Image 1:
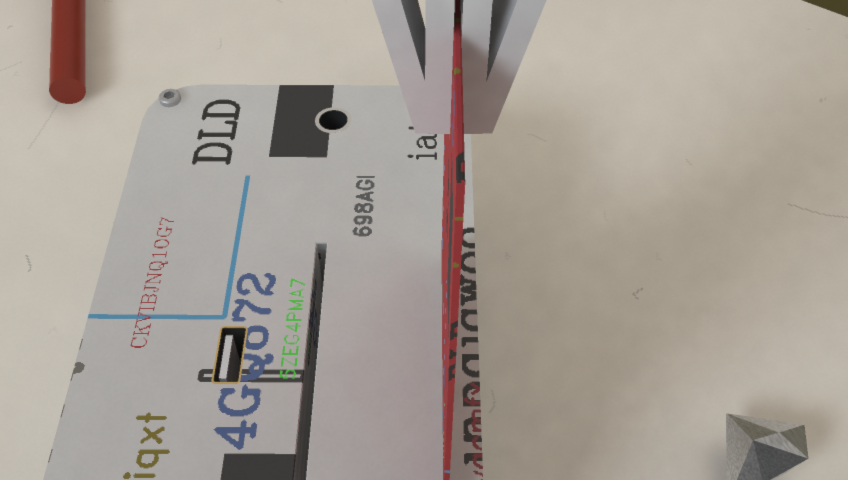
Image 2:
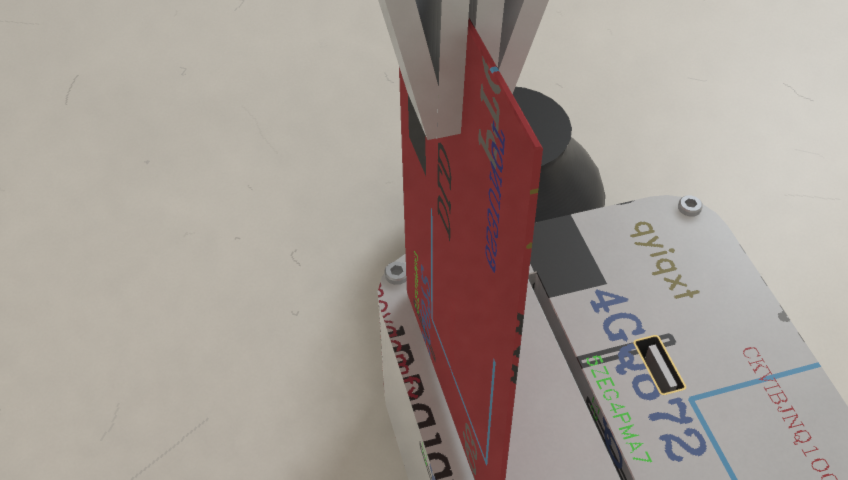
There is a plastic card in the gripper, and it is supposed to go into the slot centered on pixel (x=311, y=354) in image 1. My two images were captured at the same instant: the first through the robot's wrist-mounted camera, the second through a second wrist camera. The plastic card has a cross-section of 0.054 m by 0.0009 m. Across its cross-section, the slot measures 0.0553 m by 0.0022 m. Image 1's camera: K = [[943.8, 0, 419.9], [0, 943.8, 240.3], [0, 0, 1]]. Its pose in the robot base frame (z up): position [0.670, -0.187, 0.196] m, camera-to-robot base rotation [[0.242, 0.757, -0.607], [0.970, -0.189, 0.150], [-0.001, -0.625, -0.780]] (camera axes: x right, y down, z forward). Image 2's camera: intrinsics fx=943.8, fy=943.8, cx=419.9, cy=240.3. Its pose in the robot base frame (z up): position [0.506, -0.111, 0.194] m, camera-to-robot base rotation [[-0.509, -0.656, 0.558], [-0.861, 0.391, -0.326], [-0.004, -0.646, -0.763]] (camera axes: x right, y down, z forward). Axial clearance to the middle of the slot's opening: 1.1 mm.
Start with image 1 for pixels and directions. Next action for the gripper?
Tilt the plastic card's upper end 2° further from the camera, pivoting on its leading end. Move the plastic card 25.2 mm to the left and 5.3 mm further from the camera. Then guide it straight in.

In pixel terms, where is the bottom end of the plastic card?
[444, 365]

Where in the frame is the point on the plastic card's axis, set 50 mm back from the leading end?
[450, 199]

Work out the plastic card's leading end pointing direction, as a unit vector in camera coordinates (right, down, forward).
[0.00, 0.60, 0.80]

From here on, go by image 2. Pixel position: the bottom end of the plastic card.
[448, 401]

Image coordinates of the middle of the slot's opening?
[583, 384]

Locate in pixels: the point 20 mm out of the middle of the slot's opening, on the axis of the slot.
[597, 322]

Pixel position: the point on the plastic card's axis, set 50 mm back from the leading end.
[452, 213]

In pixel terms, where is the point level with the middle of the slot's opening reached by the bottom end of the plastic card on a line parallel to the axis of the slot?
[448, 404]

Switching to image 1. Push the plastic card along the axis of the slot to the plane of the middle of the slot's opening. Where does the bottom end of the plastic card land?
[444, 368]
